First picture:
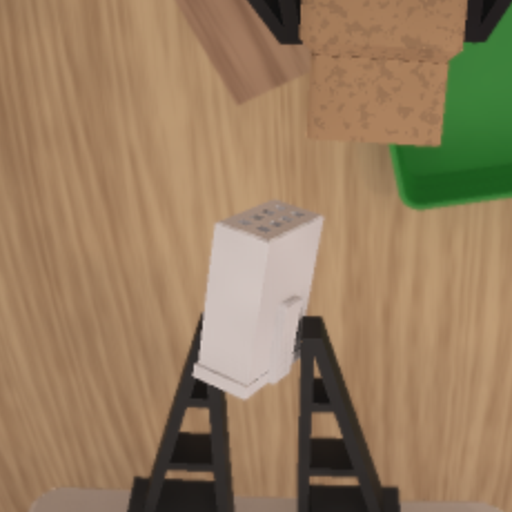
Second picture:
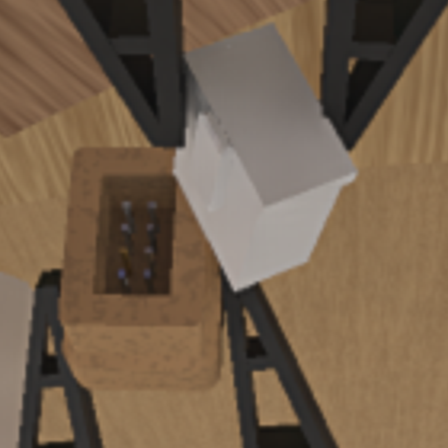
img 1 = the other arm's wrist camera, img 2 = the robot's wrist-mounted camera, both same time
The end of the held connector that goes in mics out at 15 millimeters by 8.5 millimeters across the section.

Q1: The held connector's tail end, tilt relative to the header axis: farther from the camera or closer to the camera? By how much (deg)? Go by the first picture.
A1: 0°
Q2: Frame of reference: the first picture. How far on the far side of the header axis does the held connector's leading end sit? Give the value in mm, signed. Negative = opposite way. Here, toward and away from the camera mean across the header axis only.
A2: -4
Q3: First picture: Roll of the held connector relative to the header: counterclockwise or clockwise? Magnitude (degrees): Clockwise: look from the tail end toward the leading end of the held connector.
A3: 28° counterclockwise
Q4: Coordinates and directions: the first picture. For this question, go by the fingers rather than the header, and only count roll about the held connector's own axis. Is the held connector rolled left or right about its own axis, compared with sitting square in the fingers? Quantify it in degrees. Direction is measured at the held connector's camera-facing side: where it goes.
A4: 28° left
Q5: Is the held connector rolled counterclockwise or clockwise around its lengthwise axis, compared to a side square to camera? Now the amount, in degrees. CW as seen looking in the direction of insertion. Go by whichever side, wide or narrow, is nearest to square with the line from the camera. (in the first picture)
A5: 28° counterclockwise
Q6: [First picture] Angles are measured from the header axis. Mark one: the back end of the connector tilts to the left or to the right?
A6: left
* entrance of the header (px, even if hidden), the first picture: [369, 120]
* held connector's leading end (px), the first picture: [271, 218]
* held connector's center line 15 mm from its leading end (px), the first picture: [256, 314]
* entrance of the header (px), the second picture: [135, 233]
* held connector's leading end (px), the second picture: [239, 216]
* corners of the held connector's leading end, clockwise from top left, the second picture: [173, 172], [244, 145], [306, 262], [234, 292]
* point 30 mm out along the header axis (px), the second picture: [103, 110]
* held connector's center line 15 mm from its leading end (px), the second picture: [257, 154]
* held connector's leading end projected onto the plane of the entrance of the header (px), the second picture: [241, 263]
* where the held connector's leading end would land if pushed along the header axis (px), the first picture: [275, 122]
